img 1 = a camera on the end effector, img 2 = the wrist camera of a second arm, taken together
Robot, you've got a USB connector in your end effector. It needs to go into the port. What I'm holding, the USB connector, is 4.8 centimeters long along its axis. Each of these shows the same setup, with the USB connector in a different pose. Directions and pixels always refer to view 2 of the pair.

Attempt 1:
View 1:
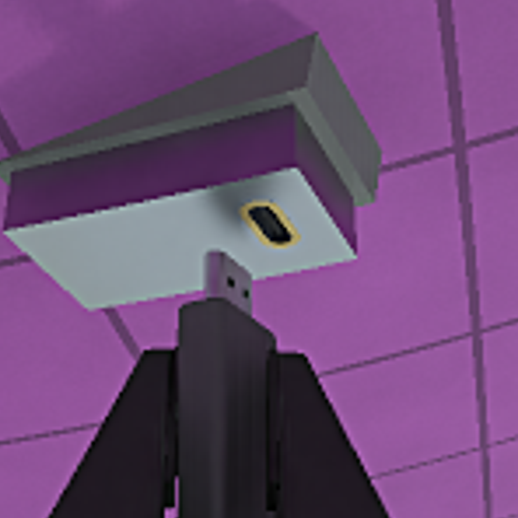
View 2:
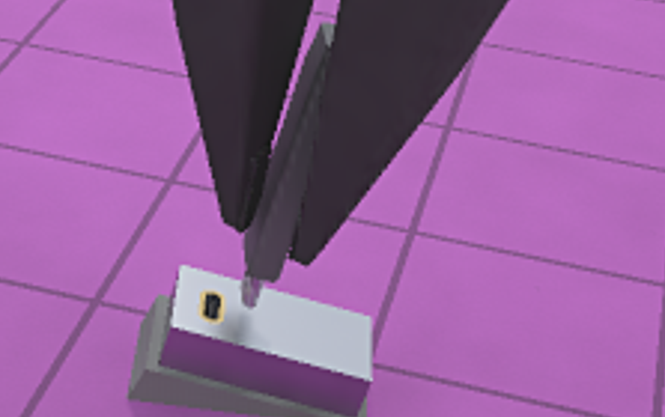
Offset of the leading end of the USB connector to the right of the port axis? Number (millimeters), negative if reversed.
5.2
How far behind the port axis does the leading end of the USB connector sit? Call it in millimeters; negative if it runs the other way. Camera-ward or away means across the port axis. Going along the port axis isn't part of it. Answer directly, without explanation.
1.4
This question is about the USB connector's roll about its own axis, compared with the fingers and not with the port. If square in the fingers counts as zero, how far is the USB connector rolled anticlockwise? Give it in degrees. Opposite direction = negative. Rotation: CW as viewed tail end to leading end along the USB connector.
29
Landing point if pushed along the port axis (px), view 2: [242, 312]
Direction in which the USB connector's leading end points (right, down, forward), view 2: [-0.25, 0.81, 0.52]
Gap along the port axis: 3.4 mm

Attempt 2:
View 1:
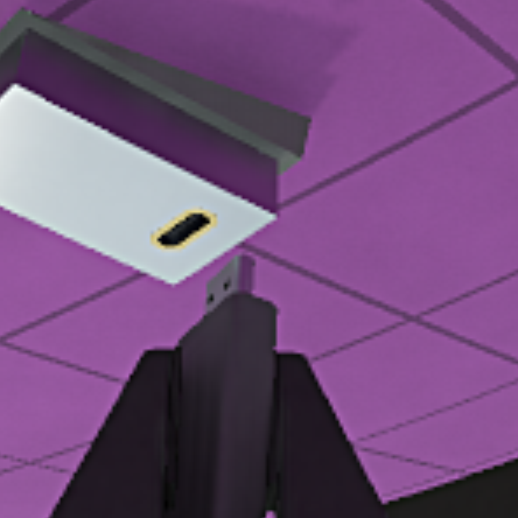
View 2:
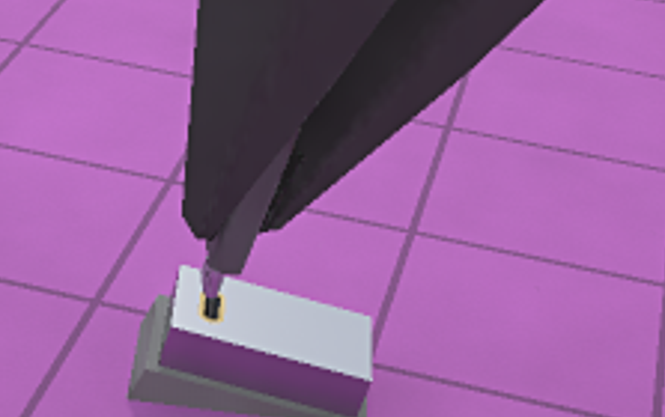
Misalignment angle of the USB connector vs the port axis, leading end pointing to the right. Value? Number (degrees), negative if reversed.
-2
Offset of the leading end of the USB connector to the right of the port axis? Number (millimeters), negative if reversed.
-1.8
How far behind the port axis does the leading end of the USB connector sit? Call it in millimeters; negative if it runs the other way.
-6.7
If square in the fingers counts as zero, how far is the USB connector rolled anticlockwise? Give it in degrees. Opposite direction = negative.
-28
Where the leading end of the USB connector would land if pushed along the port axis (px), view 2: [195, 323]
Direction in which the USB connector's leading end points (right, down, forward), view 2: [-0.28, 0.76, 0.59]
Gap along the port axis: 7.9 mm

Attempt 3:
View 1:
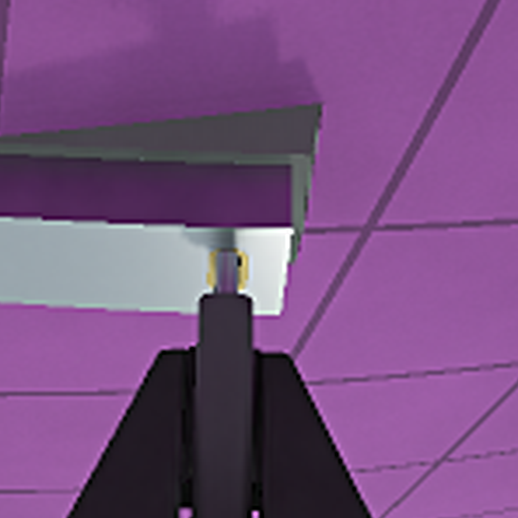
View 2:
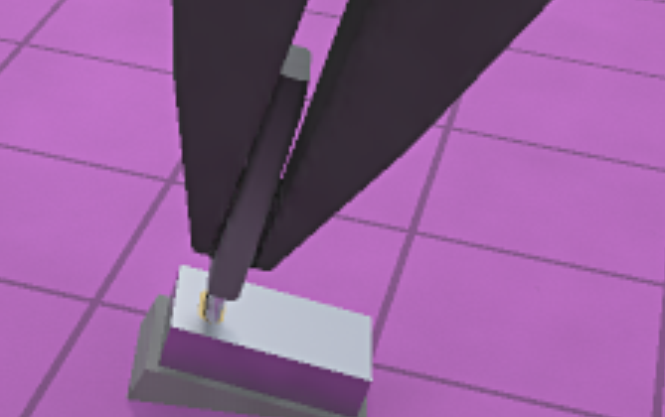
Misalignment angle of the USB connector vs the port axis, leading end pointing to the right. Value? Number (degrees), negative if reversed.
0
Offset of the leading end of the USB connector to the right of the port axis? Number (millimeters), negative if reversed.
0.4
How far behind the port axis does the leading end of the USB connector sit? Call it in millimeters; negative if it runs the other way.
-1.8
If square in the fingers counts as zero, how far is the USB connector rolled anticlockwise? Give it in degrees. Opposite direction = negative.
0
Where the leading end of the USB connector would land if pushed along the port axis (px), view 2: [212, 312]
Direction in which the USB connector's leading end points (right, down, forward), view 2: [-0.23, 0.76, 0.61]
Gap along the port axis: 0.6 mm

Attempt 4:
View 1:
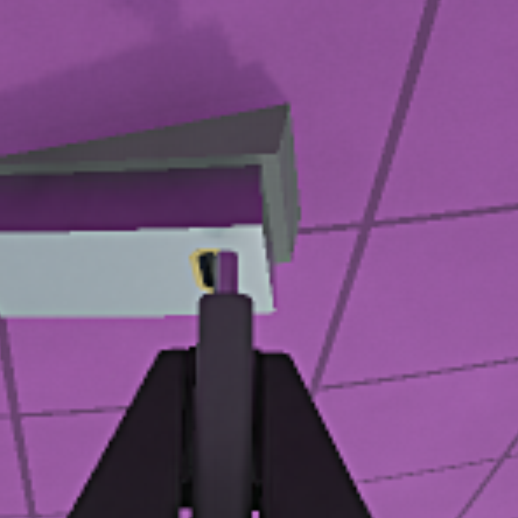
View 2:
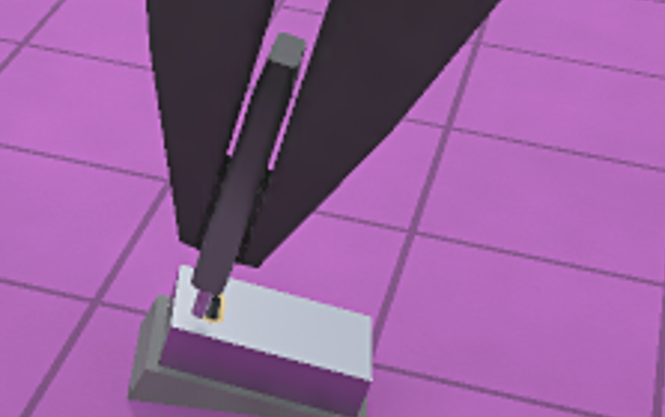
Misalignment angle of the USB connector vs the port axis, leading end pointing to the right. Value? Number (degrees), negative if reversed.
0
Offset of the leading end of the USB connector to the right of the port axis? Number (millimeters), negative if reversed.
-1.7
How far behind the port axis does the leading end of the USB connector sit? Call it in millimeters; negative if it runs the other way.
-6.8
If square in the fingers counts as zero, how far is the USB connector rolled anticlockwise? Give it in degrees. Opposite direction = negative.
0
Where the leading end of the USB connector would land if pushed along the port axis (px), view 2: [195, 323]
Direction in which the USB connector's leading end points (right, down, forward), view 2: [-0.24, 0.77, 0.59]
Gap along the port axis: 3.6 mm

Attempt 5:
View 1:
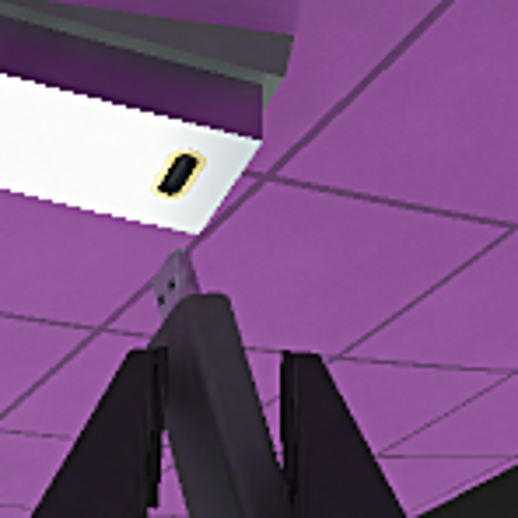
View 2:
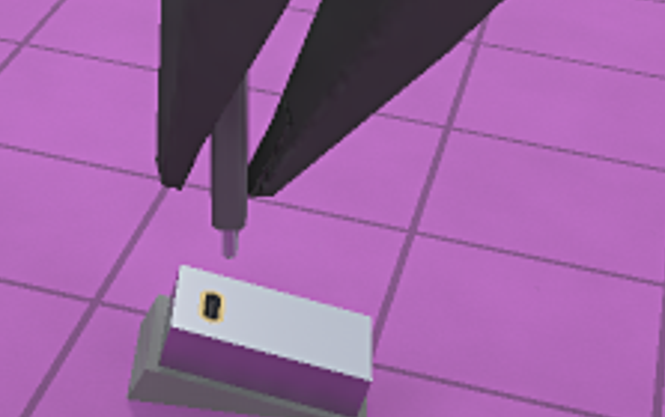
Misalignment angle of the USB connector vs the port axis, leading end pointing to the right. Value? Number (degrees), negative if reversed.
17
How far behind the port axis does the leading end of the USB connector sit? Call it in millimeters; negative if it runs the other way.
1.5
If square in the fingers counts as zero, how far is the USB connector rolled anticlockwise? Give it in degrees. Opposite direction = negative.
-20
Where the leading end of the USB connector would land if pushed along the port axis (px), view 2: [212, 301]
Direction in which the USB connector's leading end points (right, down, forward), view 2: [0.05, 0.81, 0.58]
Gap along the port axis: 11.5 mm

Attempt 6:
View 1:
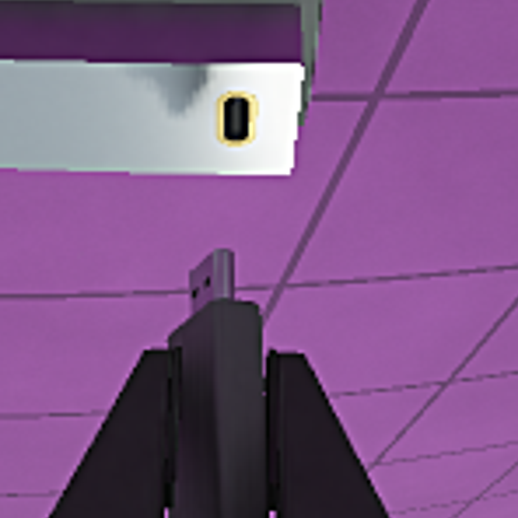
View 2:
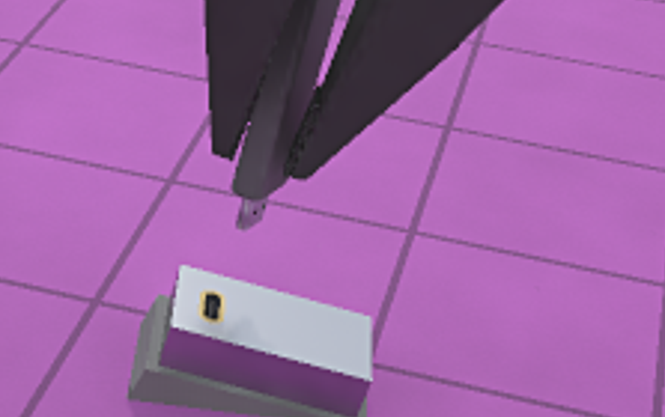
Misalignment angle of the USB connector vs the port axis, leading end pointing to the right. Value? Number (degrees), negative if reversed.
3
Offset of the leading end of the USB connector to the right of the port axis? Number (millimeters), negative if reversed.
1.3
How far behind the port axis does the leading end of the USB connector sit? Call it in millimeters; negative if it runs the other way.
11.0
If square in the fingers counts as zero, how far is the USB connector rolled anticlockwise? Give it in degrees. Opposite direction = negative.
-24
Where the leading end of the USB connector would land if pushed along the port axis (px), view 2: [229, 278]
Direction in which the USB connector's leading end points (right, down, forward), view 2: [-0.21, 0.84, 0.51]
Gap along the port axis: 11.8 mm
